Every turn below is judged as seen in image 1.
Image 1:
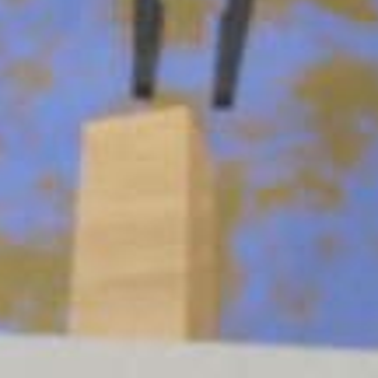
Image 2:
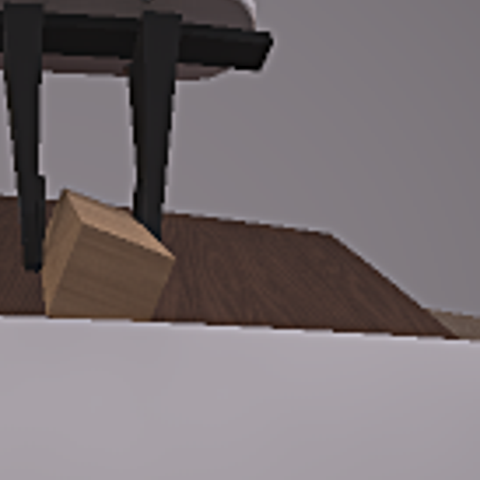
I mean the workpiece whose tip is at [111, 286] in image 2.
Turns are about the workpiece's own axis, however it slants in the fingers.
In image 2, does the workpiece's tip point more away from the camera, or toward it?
toward

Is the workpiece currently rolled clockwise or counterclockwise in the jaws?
counterclockwise

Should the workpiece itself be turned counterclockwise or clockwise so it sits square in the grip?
clockwise
